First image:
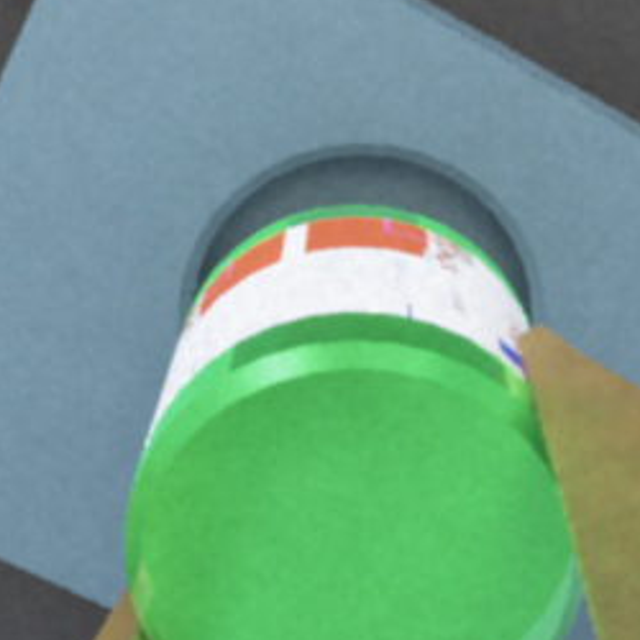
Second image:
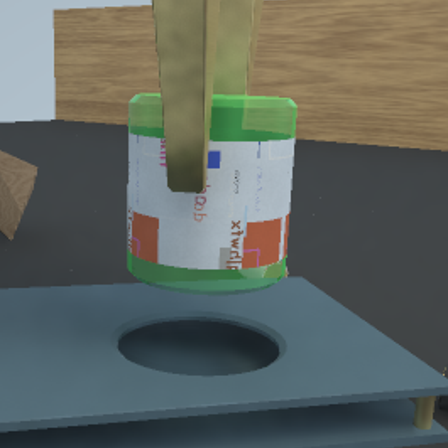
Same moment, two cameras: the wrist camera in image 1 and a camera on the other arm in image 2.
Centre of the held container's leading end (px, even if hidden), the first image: (356, 372)
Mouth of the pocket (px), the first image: (361, 325)
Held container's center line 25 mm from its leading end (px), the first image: (356, 450)
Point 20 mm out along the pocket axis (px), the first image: (362, 375)
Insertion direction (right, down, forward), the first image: [0.00, -0.40, 0.92]
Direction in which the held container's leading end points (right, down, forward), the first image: [0.00, -0.40, 0.92]
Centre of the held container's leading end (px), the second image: (205, 273)
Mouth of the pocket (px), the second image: (198, 339)
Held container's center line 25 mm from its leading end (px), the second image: (208, 193)
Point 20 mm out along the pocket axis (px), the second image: (200, 279)
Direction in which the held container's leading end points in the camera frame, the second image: [-0.03, 0.96, 0.26]
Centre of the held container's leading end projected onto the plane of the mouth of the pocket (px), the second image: (202, 340)
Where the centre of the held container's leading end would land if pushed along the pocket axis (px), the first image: (357, 317)
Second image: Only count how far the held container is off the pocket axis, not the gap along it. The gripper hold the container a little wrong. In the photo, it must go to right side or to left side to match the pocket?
Left side
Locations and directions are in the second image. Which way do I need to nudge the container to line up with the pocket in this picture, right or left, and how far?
Left, 1.5 mm
